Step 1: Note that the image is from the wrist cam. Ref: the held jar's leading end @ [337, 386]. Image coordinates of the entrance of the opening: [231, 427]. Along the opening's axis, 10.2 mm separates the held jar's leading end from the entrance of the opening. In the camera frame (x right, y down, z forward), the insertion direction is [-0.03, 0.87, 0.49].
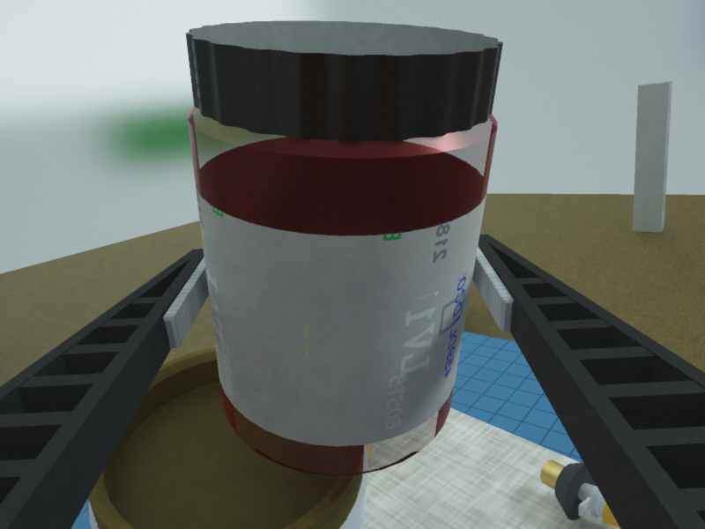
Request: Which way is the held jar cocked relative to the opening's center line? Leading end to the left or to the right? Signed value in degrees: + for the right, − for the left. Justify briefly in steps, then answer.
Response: Leading end at [337, 386]
50 mm back along its center line: [341, 212]
If it were straight, that would be at [341, 212]
The difference has a component of 0.0 px to the left
At about 4.56 px/mm, that's 0.0 / 4.56 = 0.0 mm
Its back end leans asin(0.0 / 50) = 0° that way
Final answer: 0
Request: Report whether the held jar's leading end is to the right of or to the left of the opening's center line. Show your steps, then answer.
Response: Leading end at [337, 386], opening at [231, 427]
Gap along the axis ≈ 10.2 mm
Pushed straight in, it lands at [336, 414]
Its miss has a component of 106.2 px to the right
Scale that way ≈ 3.75 px/mm
Offset = 106.2 / 3.75 = 28.3 mm
Final answer: Right
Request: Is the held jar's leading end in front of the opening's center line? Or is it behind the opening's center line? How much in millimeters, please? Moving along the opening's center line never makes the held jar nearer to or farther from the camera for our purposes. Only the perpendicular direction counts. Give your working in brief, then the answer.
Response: Leading end at [337, 386], opening at [231, 427]
Gap along the axis ≈ 10.2 mm
Pushed straight in, it lands at [336, 414]
Its miss has a component of 4.3 px away from the viewer
Scale that way ≈ 2.78 px/mm
Offset = 4.3 / 2.78 = 1.5 mm
Final answer: Behind, 1.5 mm
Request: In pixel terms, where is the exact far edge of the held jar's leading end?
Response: [326, 324]
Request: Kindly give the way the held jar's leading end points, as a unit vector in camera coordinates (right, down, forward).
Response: [-0.03, 0.87, 0.49]
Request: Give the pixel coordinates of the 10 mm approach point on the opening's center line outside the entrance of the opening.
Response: [228, 399]
